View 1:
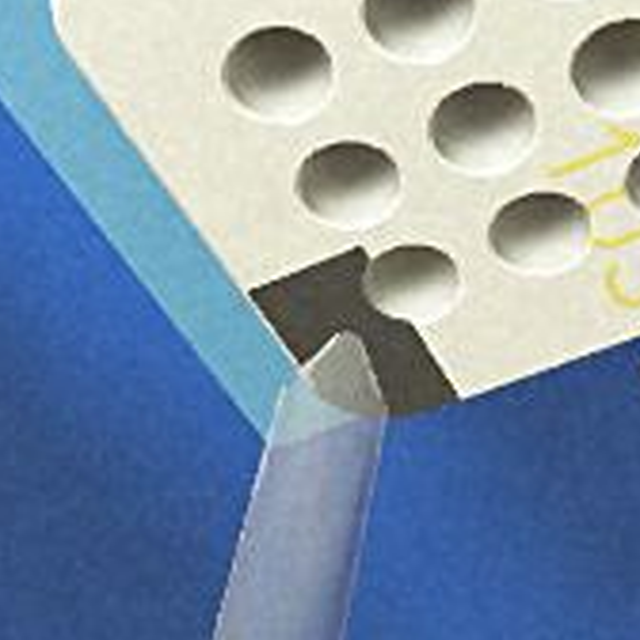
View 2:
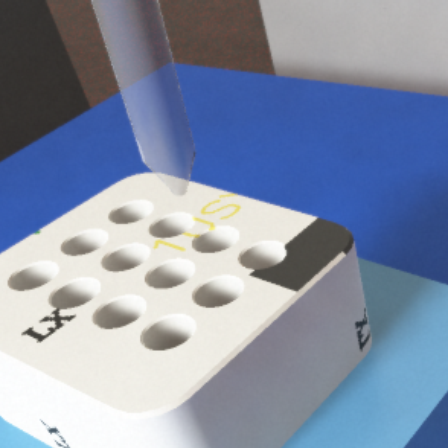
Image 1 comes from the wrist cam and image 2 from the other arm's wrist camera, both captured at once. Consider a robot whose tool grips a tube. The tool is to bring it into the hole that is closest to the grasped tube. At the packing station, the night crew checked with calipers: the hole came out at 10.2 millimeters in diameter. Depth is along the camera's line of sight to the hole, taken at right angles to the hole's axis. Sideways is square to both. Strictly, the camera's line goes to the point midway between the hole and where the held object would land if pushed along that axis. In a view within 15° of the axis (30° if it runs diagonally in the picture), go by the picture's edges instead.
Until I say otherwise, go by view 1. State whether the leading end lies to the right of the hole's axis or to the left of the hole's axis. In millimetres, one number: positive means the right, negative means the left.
-0.3
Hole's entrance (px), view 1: (349,186)
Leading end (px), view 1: (348,341)
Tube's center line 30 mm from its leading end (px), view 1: (283,616)
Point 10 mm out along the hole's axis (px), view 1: (350,248)
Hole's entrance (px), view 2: (218,291)
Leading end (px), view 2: (179,192)
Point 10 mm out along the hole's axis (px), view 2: (204,251)
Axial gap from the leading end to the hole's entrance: 23.8 mm
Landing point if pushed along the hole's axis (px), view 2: (216,292)
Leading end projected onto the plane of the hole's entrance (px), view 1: (345,181)
